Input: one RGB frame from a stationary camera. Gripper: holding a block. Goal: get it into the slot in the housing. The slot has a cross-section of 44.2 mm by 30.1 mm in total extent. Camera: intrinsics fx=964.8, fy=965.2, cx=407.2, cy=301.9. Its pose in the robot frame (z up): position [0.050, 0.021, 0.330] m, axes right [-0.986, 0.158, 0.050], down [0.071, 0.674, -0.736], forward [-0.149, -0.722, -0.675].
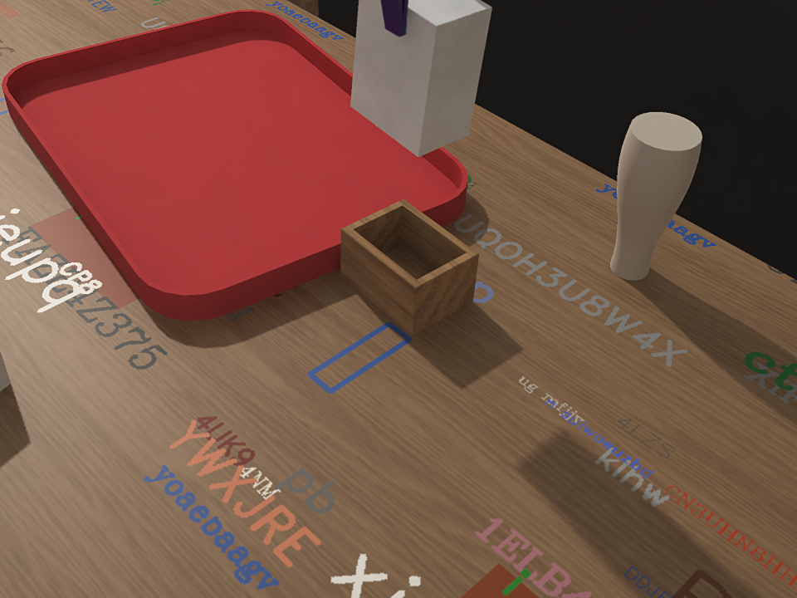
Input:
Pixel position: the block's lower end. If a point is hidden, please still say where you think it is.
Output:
(409, 120)
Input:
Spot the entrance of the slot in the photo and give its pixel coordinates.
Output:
(409, 240)
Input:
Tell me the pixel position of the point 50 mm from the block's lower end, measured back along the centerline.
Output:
(424, 6)
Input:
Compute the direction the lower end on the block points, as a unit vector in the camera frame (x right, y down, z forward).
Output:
[-0.11, 0.71, 0.69]
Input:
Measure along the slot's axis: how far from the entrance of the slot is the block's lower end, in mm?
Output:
65 mm
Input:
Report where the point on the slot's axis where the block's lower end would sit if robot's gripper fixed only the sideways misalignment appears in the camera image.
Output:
(417, 117)
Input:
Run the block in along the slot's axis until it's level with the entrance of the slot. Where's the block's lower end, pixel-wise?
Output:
(401, 244)
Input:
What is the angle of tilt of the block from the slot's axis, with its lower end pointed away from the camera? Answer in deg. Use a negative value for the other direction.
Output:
+1
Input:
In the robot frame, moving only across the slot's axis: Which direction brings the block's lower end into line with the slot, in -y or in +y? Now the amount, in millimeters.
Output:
-y, 2 mm
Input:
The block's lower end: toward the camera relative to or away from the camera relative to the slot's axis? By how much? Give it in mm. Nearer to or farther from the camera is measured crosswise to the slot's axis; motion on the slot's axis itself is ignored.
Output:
toward, 3 mm
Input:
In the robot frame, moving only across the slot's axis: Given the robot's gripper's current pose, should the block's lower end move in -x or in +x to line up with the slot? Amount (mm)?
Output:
-x, 4 mm
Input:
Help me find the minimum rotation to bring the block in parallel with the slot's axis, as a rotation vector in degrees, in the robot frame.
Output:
[2, 3, 0]
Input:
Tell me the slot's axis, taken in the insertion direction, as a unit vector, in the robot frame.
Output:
[0.00, 0.00, -1.00]
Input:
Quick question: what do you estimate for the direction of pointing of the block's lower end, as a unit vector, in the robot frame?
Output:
[0.05, -0.04, -1.00]
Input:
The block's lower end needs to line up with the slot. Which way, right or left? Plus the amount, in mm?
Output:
right, 3 mm
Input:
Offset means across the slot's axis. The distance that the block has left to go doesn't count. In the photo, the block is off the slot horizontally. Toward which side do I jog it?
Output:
The right side
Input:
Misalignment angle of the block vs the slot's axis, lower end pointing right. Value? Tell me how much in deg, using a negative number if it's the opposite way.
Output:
-4
